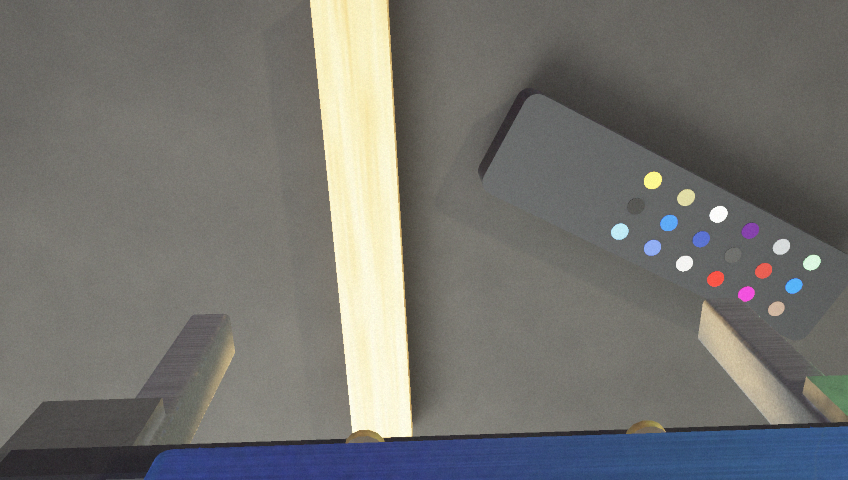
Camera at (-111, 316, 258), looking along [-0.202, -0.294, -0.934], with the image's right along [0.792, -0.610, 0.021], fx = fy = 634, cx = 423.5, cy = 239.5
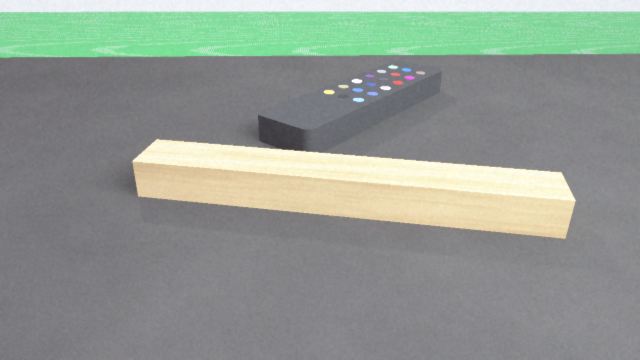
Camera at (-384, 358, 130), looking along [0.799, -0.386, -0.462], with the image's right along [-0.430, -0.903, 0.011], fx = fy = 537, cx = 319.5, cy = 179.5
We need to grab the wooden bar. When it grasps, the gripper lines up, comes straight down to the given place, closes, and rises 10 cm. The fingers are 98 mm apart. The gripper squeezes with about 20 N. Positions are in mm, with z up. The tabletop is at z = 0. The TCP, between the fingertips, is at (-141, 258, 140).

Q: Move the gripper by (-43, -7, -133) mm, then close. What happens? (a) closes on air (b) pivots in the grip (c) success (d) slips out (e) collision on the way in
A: c

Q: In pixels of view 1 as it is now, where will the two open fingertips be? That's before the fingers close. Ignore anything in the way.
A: (253, 245) and (484, 238)

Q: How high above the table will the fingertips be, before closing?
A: 7 mm

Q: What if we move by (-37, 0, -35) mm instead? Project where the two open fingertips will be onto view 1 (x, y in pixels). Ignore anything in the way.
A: (168, 343) and (527, 332)

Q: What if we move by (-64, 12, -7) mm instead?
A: (5, 432) and (424, 418)
